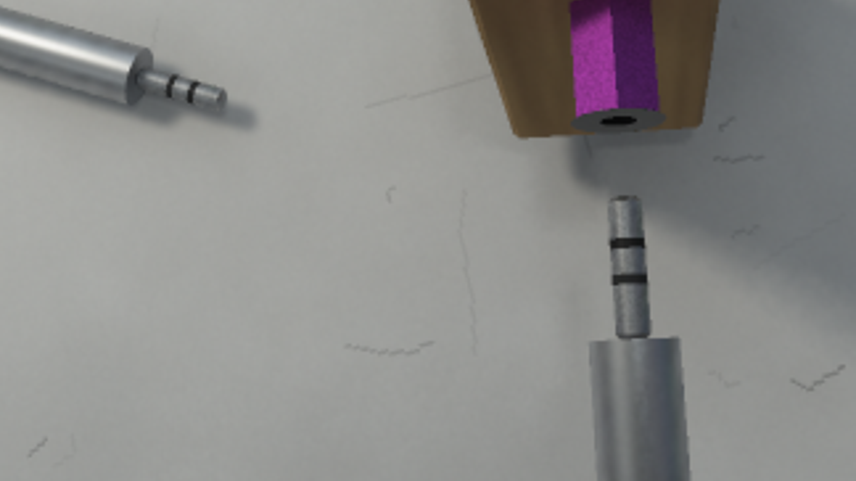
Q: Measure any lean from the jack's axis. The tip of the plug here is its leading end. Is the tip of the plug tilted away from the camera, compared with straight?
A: No
